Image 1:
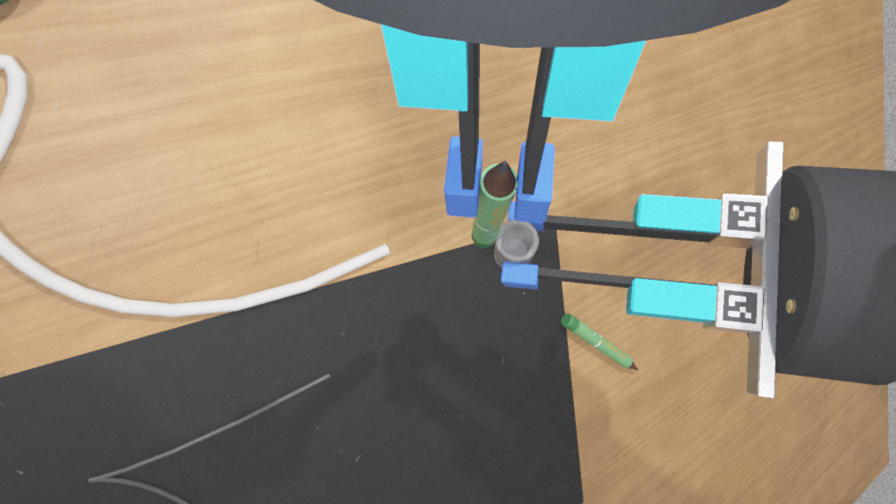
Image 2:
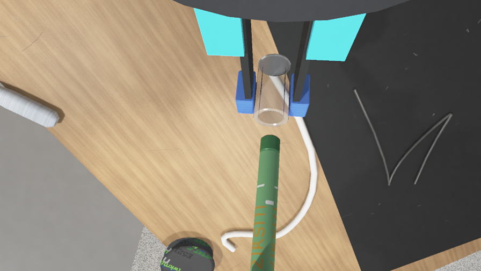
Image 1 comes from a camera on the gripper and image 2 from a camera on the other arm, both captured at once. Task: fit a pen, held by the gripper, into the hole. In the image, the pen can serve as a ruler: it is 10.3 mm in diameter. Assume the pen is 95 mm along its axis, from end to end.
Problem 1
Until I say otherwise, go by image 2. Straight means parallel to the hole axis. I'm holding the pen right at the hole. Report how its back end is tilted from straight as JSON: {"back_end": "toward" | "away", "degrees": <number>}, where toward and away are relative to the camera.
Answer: {"back_end": "toward", "degrees": 3}
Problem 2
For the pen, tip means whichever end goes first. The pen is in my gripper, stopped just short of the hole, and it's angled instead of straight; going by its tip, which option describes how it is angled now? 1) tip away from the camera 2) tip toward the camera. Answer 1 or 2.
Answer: 1
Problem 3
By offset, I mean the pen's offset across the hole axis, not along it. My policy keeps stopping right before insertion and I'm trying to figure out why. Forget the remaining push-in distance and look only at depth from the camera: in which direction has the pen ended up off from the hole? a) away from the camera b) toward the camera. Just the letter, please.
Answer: a
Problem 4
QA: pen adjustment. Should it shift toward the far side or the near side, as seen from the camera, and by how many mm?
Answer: Near side, 13.8 mm
